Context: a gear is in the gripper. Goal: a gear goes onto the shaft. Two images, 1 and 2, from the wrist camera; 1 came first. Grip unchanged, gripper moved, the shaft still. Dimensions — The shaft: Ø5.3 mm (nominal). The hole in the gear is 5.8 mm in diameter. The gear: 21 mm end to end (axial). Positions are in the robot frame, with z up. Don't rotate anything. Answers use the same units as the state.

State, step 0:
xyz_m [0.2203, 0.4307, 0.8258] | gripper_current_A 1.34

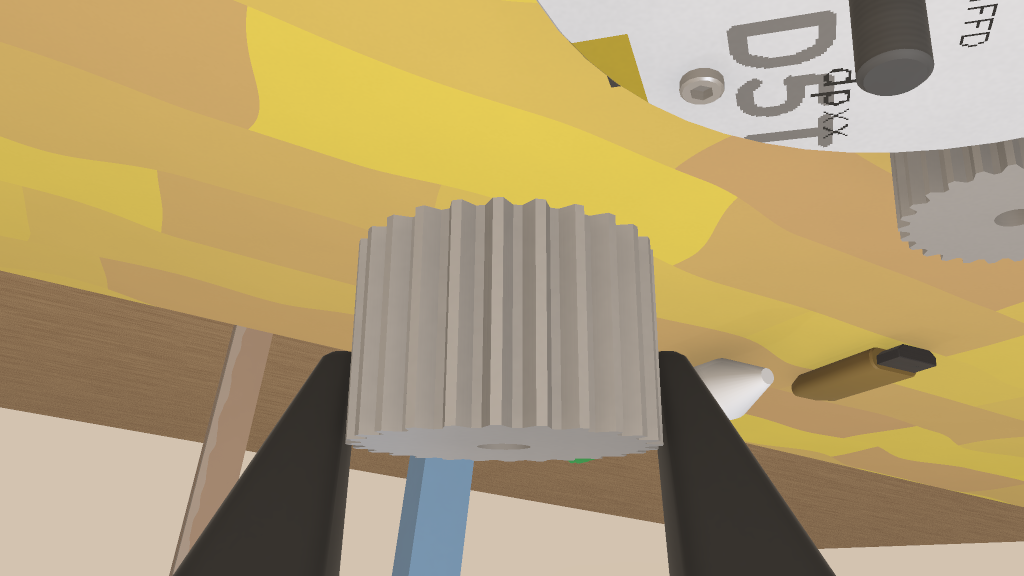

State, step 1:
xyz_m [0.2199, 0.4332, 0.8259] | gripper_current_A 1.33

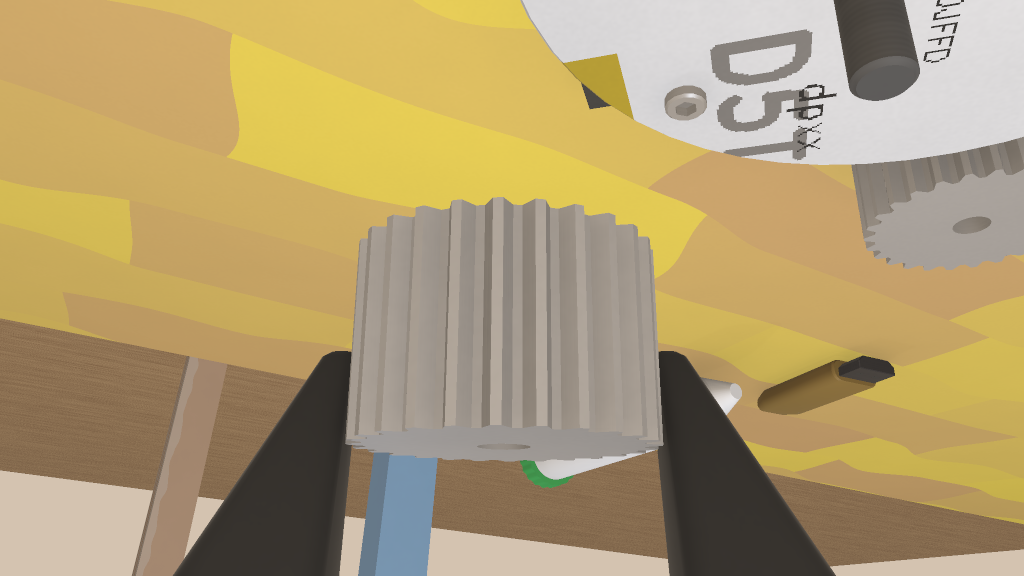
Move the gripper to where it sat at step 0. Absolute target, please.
[0.2203, 0.4307, 0.8258]
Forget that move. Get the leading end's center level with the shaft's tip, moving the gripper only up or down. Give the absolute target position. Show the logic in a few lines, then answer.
Now at [0.2199, 0.4332, 0.8259]
Move by [0.0000, 0.0000, -0.0026]
x: 0.2199 + 0.0000 = 0.2199
y: 0.4332 + 0.0000 = 0.4332
z: 0.8259 - 0.0026 = 0.8233
Final answer: [0.2199, 0.4332, 0.8233]
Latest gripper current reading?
1.33 A
